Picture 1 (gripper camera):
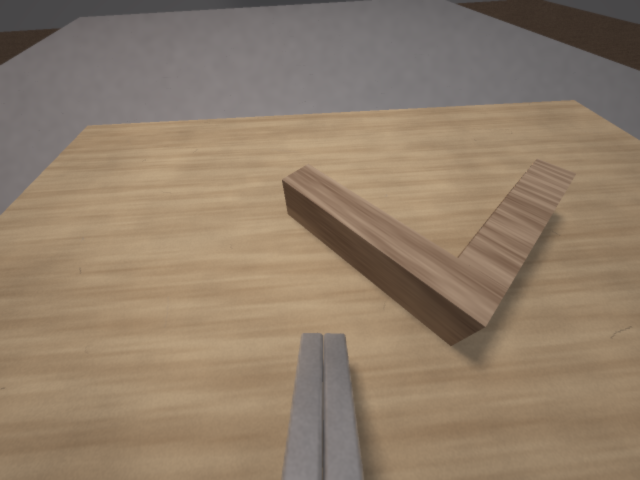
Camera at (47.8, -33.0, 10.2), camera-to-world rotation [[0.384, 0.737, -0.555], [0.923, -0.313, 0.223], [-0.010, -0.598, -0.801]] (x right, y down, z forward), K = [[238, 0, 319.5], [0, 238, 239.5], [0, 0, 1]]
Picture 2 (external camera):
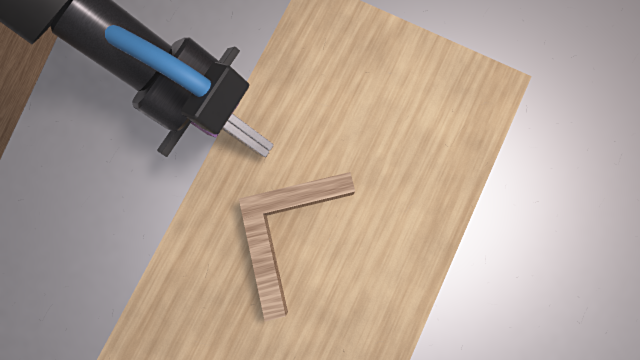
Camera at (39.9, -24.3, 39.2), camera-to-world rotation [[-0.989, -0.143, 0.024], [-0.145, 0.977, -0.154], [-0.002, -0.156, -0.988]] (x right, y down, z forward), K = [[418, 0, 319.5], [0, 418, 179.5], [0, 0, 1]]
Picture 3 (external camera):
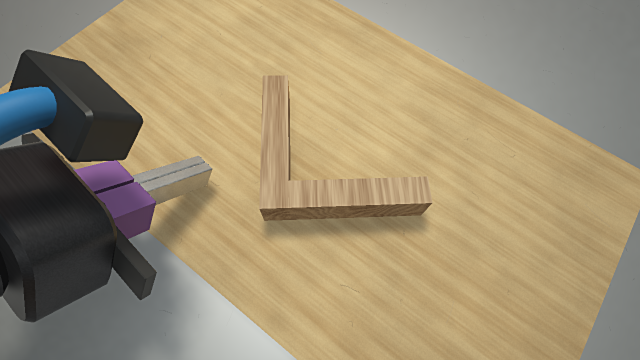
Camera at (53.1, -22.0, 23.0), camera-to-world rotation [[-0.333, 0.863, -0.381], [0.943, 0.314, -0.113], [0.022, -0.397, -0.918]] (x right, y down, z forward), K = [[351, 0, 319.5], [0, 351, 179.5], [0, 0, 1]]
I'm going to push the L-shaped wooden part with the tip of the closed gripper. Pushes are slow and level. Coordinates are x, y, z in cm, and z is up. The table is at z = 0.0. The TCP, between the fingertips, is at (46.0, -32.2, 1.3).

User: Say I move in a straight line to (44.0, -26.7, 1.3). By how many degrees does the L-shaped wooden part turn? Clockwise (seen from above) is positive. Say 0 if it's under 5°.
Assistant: 0

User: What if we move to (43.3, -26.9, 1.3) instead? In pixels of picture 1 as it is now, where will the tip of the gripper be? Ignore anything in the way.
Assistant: (406, 242)
